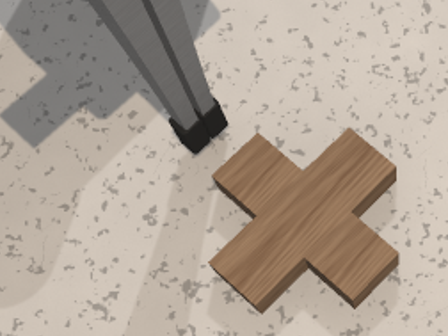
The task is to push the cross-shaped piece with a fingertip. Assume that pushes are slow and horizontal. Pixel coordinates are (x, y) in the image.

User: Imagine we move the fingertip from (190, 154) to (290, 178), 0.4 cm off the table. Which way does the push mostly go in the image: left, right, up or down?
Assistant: right

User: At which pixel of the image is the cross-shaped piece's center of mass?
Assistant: (305, 219)

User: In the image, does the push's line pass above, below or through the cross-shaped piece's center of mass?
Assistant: Above it

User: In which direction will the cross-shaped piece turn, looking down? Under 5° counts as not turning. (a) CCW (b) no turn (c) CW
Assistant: c
